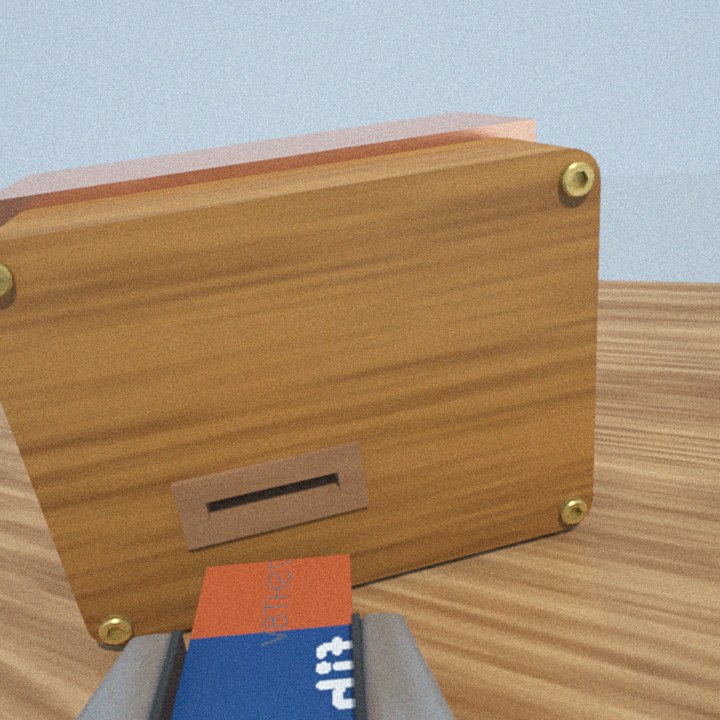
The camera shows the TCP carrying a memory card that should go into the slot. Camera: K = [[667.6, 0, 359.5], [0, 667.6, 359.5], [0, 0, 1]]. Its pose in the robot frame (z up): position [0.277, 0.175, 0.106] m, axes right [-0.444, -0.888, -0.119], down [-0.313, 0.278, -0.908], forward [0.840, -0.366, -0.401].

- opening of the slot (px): [274, 496]
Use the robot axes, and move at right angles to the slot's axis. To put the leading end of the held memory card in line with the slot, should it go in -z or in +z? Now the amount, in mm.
-z, 0.6 mm
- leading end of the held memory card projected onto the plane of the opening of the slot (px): [266, 496]
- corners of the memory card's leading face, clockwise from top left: [207, 566], [349, 553], [350, 563], [209, 576]
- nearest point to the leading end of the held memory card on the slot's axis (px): [288, 565]
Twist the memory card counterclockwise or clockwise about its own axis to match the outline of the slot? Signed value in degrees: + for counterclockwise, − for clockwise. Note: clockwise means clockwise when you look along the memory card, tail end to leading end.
2
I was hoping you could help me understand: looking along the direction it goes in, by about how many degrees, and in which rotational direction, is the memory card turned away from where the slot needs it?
2° clockwise
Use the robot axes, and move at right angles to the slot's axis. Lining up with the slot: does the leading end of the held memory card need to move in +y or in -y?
-y
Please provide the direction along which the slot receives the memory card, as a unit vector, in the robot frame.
[0.97, -0.23, 0.00]
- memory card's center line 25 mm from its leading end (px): [267, 692]
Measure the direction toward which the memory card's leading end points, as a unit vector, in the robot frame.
[0.91, -0.41, 0.01]
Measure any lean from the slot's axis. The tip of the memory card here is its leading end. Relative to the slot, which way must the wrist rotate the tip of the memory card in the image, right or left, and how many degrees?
Left, 11 degrees
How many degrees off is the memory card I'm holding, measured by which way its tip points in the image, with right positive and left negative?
11°
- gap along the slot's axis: 21.0 mm
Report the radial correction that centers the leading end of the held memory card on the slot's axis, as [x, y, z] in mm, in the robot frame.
[-0.4, -1.5, -0.6]
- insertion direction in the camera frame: [-0.23, -0.37, 0.90]
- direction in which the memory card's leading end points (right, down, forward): [-0.05, -0.41, 0.91]
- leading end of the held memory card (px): [279, 564]
